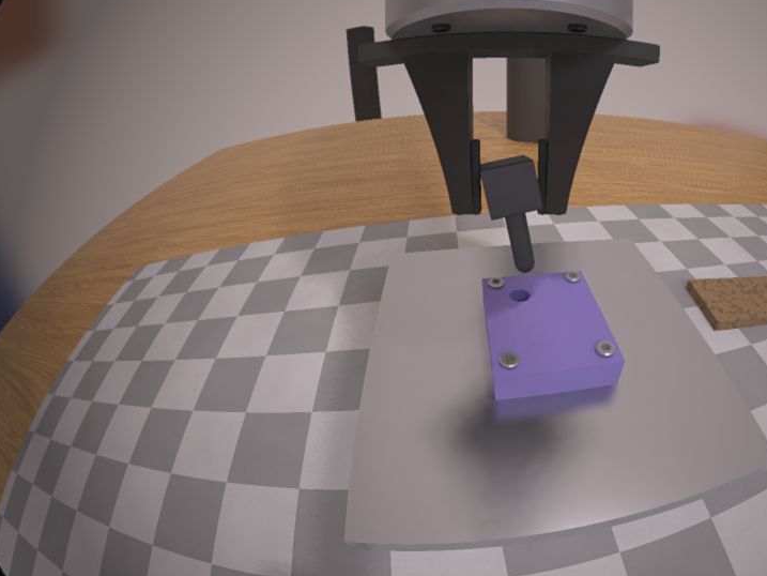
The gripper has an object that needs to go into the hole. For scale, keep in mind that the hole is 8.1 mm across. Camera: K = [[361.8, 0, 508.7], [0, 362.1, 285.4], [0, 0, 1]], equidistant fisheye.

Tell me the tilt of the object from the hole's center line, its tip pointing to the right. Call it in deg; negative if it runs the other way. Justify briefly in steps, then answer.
Tip at [526, 271]
30 mm back along its center line: [509, 188]
If it were straight, that would be at [528, 191]
The difference has a component of 19.7 px to the left
At about 3.19 px/mm, that's 19.7 / 3.19 = 6.2 mm
Its rear end leans asin(6.2 / 30) = 12° that way, so its tip points to the right
Final answer: 12
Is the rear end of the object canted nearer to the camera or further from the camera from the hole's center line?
further
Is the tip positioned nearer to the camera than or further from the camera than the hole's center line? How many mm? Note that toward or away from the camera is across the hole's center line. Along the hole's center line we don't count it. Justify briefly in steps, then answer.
Tip at [526, 271], hole at [519, 294]
Gap along the axis ≈ 16.5 mm
Pushed straight in, it lands at [525, 307]
Its miss has a component of 12.7 px nearer to the camera
Scale that way ≈ 1.64 px/mm
Offset = 12.7 / 1.64 = 7.7 mm
Final answer: 7.7 mm nearer
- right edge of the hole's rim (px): [530, 295]
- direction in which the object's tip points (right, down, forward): [0.20, 0.87, 0.45]
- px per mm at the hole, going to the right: 2.5
